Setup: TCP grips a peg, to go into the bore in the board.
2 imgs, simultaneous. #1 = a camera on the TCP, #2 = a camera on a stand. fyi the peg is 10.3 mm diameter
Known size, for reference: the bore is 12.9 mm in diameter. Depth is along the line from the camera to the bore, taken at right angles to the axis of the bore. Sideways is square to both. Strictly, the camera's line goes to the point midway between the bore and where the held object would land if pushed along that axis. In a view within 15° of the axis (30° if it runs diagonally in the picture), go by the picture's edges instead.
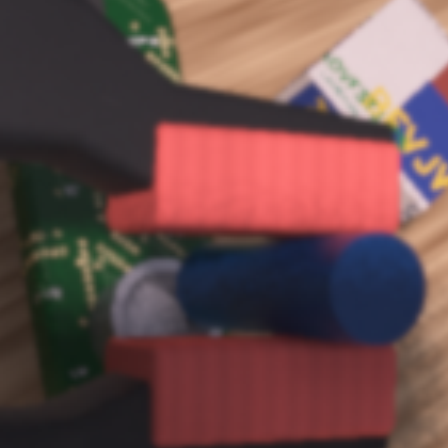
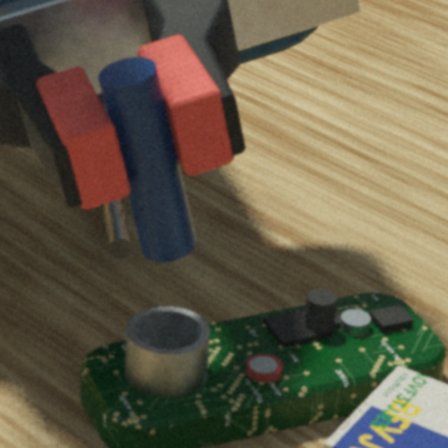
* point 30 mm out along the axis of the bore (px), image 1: (267, 260)

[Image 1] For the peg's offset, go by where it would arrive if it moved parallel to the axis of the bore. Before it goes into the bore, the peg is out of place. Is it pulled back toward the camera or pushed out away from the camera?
Pulled back

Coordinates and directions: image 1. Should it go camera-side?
No.
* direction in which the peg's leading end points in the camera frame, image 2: [0.21, 0.82, 0.53]
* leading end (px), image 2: (169, 245)

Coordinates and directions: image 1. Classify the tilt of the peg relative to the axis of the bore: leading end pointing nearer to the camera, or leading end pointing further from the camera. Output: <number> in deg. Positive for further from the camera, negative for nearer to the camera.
7
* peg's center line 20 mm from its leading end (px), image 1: (292, 287)
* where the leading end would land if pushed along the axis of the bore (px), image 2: (166, 326)
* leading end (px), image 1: (215, 285)

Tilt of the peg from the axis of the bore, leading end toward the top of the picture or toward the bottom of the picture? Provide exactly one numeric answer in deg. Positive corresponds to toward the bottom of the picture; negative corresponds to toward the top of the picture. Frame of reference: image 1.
-12
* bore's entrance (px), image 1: (168, 316)
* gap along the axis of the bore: 18.1 mm
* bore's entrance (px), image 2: (168, 329)
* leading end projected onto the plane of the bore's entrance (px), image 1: (161, 316)
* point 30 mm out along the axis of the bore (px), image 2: (173, 192)

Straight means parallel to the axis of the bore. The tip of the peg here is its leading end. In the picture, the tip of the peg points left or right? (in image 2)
right
